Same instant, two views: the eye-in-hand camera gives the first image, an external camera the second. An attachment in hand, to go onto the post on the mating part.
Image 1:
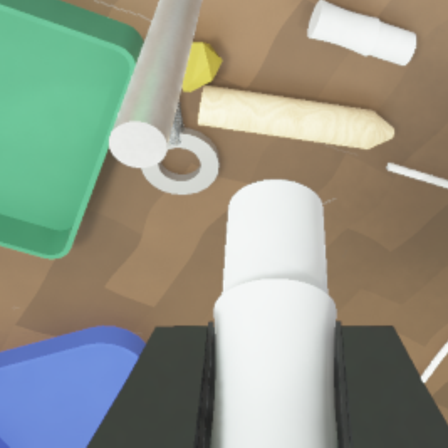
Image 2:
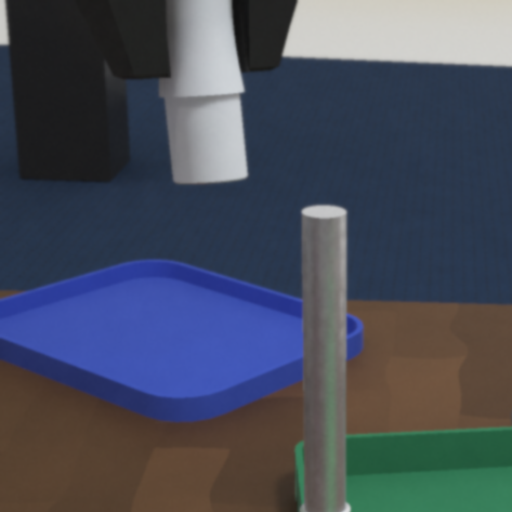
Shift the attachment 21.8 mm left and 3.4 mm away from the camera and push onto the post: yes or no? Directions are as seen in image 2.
No. That move goes the wrong way. Tilt the attachment's back end 4° right and 9° towards the camera, pivoting on its leading end. Move the attachment 21.8 mm right and 3.4 mm away from the camera. Then slide it straight on.

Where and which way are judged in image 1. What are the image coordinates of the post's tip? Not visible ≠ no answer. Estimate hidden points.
x=138, y=145

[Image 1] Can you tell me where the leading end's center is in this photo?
x=275, y=208

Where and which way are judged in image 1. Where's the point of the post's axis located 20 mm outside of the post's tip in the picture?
x=109, y=241

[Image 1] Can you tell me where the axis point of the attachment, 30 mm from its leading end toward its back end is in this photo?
x=274, y=424

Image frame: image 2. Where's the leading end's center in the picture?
x=210, y=179

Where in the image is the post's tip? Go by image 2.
x=324, y=211

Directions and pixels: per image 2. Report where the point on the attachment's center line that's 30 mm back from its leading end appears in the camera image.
x=194, y=21

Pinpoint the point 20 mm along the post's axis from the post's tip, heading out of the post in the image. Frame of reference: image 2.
x=323, y=113

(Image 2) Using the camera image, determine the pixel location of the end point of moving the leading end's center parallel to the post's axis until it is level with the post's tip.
x=212, y=216

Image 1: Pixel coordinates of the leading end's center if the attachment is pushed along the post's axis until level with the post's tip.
x=276, y=175

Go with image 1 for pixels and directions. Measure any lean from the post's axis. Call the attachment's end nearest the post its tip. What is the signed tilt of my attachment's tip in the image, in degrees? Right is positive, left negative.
-2°
